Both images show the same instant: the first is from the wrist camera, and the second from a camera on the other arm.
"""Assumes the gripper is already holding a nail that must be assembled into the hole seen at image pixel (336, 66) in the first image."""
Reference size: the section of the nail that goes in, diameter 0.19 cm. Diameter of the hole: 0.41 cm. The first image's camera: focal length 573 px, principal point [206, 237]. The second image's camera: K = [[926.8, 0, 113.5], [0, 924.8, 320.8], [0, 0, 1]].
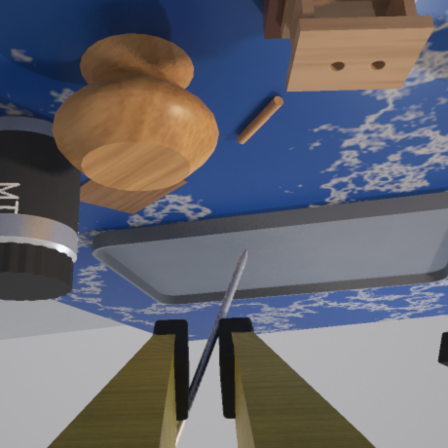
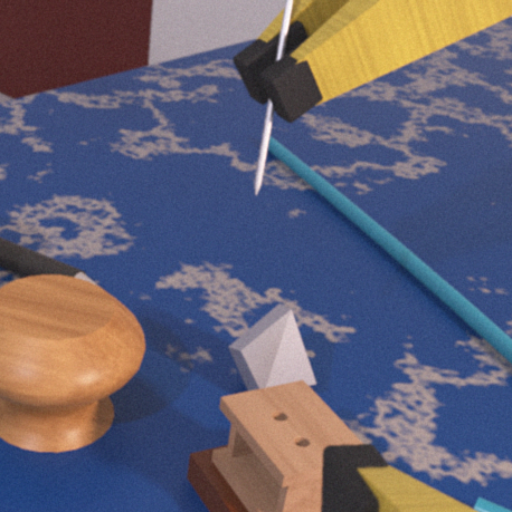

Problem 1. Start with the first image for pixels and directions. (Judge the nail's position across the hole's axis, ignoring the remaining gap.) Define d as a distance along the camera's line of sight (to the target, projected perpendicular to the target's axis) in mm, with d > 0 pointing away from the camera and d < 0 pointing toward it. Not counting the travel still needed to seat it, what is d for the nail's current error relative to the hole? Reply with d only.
-6
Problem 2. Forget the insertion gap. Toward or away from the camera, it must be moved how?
Away from the camera
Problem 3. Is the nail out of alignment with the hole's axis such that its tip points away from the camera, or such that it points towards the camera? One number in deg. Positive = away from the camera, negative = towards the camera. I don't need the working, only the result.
20
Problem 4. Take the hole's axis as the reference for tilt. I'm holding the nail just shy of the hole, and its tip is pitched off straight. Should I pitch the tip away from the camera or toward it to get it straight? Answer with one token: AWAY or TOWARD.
TOWARD
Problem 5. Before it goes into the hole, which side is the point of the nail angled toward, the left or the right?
It's angled toward the right.
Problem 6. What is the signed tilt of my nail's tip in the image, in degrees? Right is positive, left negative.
18°
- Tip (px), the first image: [246, 249]
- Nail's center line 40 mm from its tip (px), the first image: [191, 394]
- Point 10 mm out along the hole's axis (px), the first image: [340, 96]
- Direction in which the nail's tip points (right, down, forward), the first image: [0.33, -0.76, 0.55]
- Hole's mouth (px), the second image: [279, 415]
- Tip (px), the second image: [255, 195]
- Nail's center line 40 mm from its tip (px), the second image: [281, 45]
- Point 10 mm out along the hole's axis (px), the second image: [285, 386]
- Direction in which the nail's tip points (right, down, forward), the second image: [-0.16, 0.98, 0.11]
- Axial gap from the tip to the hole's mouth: 54 mm
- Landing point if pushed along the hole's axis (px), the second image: [231, 359]
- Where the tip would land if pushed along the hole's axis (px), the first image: [236, 69]
